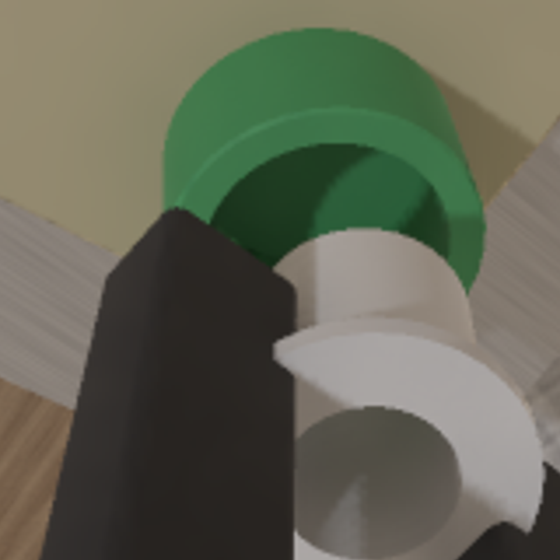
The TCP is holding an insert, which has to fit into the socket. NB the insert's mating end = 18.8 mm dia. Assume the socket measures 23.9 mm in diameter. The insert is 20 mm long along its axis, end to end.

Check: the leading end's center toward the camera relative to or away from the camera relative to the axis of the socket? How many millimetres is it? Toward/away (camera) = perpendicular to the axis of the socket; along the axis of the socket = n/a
3.6 mm toward
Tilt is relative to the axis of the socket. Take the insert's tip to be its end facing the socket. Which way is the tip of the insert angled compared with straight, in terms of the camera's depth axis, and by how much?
Away from the camera, 6°
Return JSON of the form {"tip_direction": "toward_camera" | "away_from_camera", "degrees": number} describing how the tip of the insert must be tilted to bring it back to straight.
{"tip_direction": "toward_camera", "degrees": 6}
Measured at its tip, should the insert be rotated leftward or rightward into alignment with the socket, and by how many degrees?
Leftward, 5°
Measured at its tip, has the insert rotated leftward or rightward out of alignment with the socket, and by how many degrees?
Rightward, 5°
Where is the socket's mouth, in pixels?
[328, 250]
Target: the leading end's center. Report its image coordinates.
[360, 326]
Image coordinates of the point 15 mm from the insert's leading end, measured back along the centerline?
[367, 437]
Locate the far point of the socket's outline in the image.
[347, 348]
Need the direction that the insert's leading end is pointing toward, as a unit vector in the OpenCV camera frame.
[-0.07, -0.31, 0.95]
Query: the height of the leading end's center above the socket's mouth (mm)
16.7
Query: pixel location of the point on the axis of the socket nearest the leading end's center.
[349, 363]
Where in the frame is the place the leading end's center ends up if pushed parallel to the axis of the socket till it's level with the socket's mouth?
[338, 216]
